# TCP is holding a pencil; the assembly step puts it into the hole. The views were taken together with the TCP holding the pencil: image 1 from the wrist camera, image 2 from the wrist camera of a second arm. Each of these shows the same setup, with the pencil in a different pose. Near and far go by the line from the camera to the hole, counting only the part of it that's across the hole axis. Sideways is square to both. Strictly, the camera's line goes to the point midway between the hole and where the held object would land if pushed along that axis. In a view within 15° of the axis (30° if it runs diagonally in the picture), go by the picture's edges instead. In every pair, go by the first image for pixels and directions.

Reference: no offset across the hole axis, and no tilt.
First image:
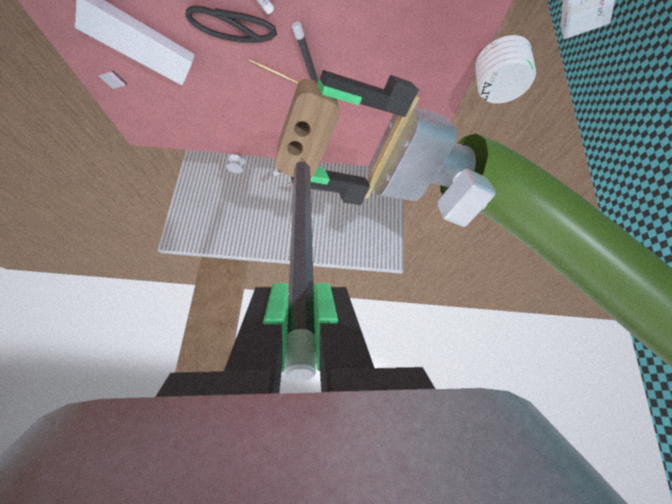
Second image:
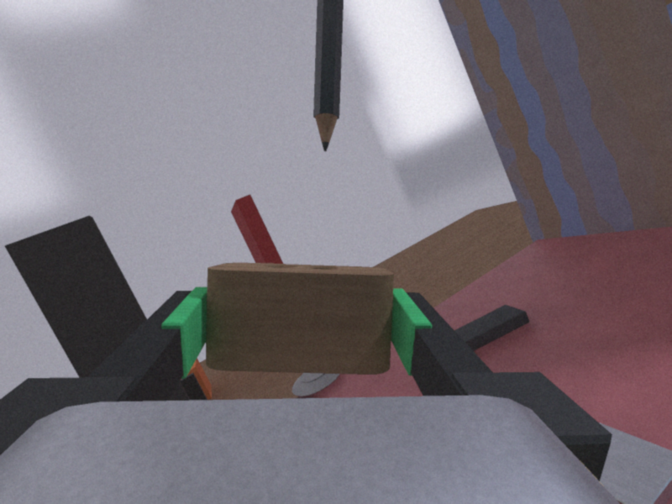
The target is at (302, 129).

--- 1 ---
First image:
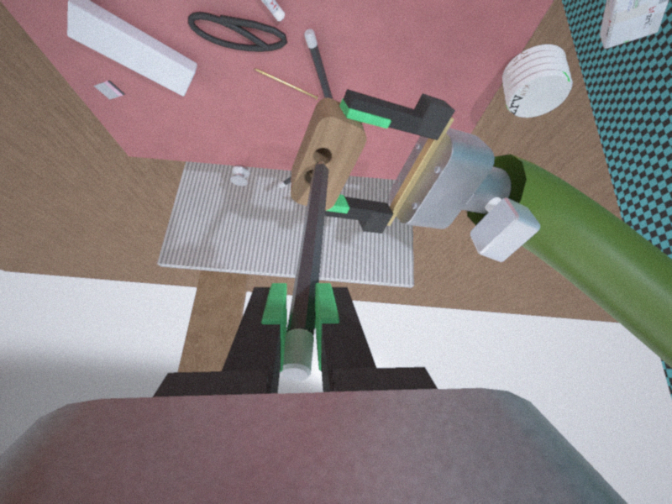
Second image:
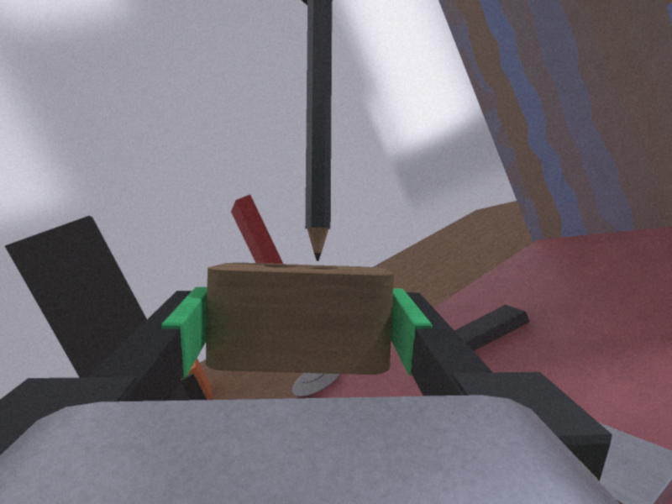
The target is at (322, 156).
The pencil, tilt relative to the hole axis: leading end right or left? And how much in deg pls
Right, 6°
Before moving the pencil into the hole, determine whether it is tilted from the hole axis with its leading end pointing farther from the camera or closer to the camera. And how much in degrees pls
Farther, 1°
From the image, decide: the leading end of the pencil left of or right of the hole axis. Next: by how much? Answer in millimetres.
Left, 0.8 mm

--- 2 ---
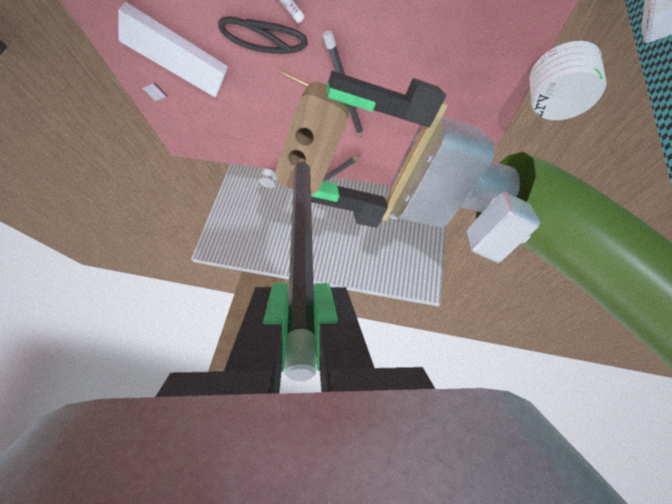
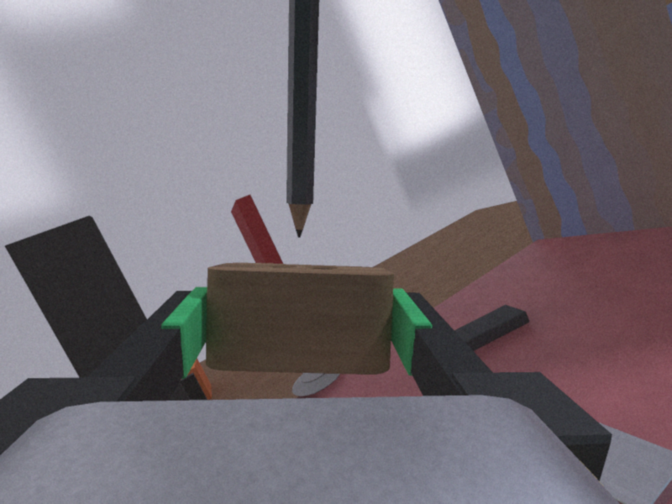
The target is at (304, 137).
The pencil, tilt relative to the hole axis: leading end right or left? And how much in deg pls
Left, 10°
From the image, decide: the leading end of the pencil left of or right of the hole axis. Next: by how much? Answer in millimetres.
Right, 4.0 mm

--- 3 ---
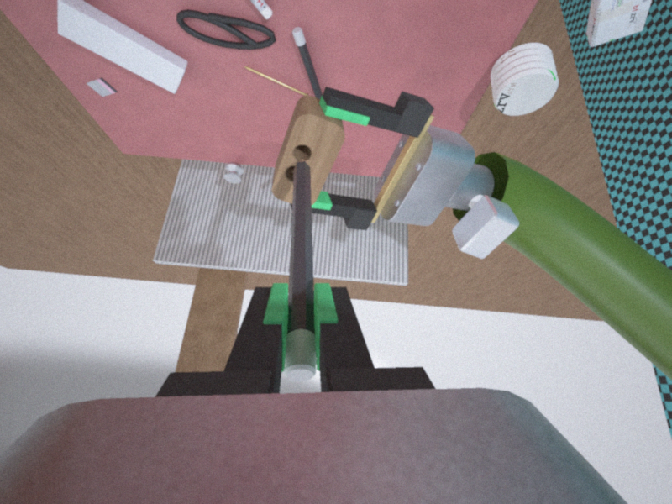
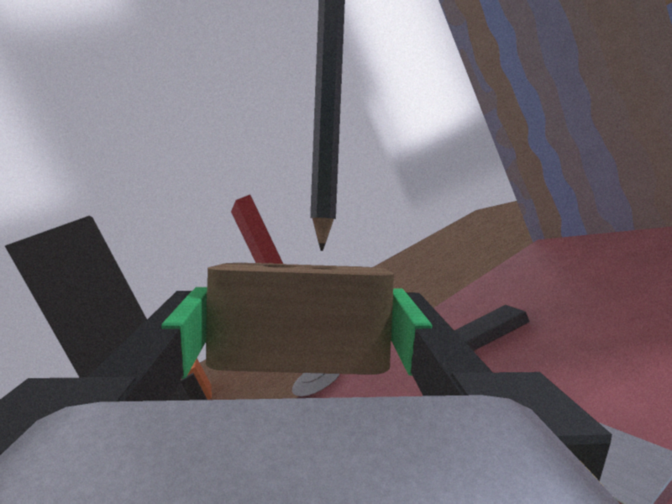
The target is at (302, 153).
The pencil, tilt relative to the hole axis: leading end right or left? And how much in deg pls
0°
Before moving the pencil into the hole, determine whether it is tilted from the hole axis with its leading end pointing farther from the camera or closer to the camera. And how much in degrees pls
0°
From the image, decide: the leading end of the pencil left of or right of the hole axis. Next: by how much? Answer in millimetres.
Left, 0.1 mm

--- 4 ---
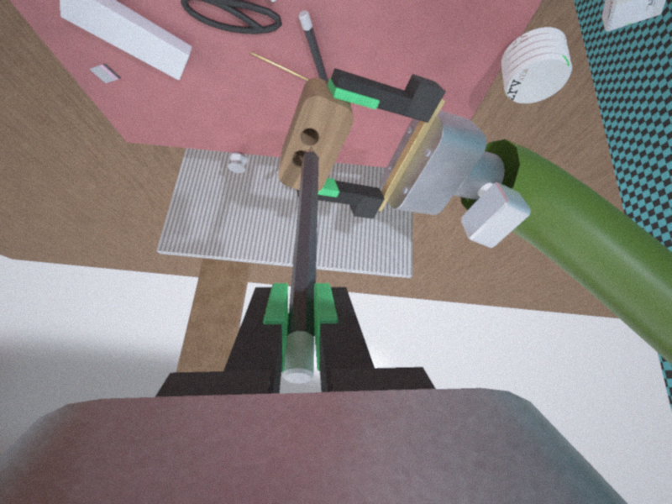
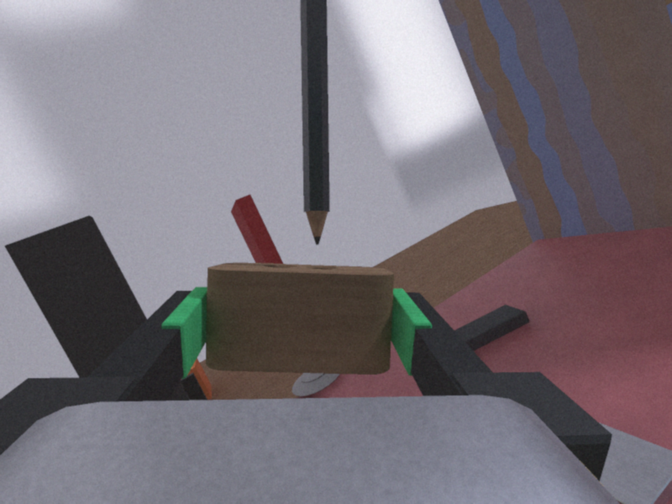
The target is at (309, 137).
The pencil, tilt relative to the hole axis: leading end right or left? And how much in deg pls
Right, 2°
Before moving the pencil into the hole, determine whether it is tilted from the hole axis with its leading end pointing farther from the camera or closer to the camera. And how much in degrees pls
Closer, 2°
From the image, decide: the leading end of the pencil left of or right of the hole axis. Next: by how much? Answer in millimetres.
Right, 0.8 mm
